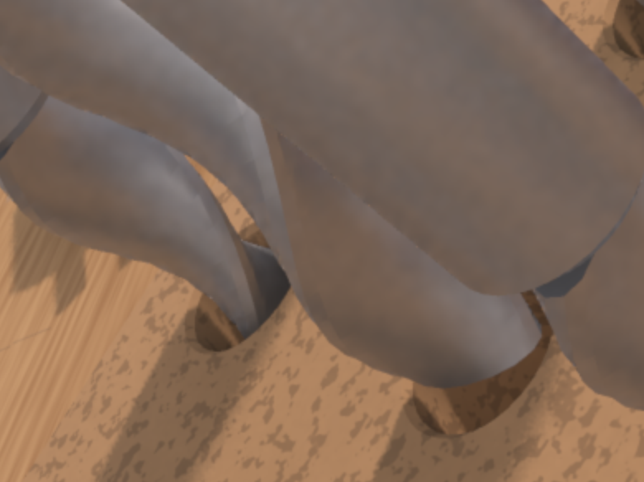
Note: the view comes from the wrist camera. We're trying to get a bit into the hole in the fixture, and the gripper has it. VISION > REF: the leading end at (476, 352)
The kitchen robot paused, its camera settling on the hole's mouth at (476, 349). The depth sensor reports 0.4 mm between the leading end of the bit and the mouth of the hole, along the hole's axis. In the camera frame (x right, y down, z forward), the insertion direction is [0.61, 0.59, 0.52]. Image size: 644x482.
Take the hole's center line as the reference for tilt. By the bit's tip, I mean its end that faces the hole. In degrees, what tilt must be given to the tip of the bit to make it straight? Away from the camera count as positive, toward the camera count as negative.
+4°

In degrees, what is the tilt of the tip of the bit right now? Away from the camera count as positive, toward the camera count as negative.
-4°

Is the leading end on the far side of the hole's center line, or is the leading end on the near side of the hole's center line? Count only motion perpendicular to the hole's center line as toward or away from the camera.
Near side

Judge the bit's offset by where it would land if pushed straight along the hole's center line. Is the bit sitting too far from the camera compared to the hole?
No
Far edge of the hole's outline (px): (434, 316)
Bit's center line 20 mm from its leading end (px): (268, 167)
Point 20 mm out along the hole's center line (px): (269, 183)
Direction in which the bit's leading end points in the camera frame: [0.62, 0.64, 0.45]
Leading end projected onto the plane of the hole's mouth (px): (480, 355)
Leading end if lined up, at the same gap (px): (472, 345)
